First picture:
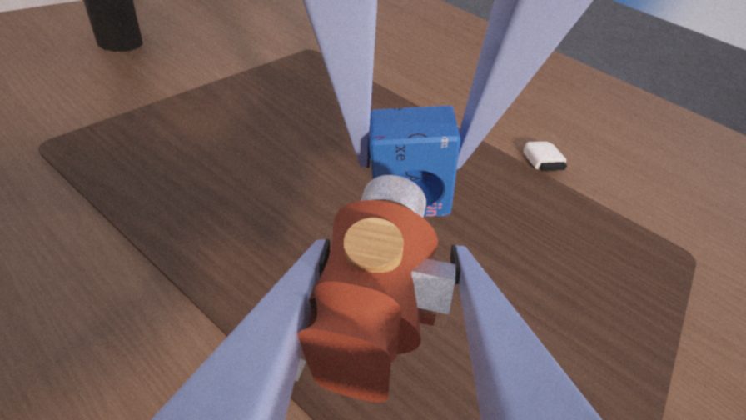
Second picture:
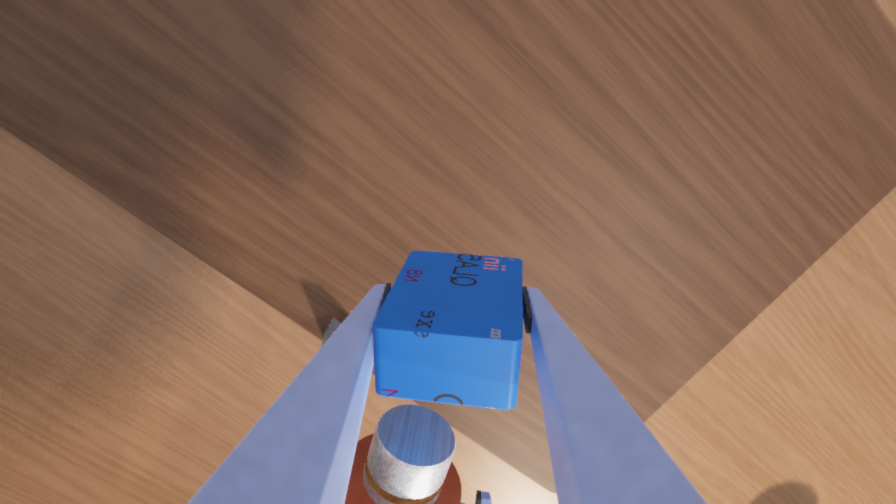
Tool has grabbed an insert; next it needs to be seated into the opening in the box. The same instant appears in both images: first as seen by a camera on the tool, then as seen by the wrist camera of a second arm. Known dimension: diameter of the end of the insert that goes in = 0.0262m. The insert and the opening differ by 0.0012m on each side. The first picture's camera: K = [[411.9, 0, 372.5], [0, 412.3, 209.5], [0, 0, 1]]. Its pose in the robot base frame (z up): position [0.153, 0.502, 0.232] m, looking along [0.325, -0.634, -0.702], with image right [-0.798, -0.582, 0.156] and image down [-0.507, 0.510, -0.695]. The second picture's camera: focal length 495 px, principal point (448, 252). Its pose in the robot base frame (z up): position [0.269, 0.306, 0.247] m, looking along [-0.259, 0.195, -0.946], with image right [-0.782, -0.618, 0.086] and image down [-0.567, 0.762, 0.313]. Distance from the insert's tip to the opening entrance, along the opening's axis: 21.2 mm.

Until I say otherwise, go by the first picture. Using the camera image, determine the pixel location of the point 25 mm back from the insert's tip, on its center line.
(382, 244)
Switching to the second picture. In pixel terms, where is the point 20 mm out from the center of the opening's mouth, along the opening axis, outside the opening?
(456, 390)
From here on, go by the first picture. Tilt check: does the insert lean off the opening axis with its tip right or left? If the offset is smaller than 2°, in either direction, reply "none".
Right
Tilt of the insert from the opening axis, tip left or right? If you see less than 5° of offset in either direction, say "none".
Right
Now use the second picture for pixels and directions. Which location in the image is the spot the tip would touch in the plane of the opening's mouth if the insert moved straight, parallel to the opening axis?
(417, 377)
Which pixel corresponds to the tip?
(417, 433)
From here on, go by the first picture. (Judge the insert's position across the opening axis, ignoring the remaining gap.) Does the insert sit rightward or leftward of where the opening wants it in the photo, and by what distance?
Leftward, 9 mm
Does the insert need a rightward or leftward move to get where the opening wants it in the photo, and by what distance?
Rightward, 9 mm
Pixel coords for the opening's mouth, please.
(414, 192)
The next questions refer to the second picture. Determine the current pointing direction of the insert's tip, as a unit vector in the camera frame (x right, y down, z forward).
[0.27, -0.87, -0.41]
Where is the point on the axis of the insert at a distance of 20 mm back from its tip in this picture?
(402, 477)
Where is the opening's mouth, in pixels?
(457, 341)
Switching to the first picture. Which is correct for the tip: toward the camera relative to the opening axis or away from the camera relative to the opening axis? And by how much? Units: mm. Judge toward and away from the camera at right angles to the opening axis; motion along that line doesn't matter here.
Toward, 22 mm
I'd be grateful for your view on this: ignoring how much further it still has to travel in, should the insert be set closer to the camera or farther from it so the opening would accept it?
farther
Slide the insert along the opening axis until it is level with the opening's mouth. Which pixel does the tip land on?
(393, 161)
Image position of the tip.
(395, 196)
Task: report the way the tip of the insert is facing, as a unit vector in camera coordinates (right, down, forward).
[0.24, -0.76, 0.61]
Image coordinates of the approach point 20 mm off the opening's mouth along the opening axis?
(417, 224)
